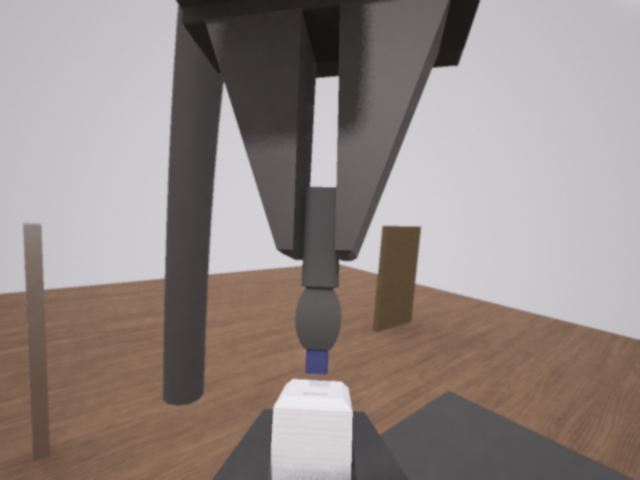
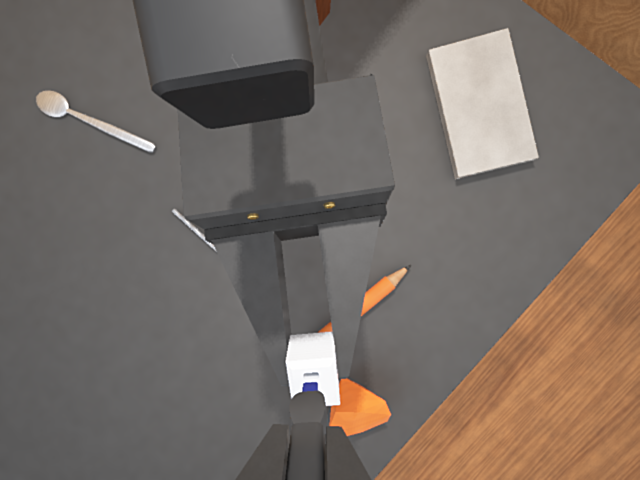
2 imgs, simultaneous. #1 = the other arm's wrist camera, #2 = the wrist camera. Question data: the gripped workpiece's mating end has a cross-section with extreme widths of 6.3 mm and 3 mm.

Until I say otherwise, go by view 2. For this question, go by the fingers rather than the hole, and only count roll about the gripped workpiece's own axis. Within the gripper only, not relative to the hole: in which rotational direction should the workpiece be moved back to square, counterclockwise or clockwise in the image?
Clockwise
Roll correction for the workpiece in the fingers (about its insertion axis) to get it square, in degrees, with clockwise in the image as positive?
8°
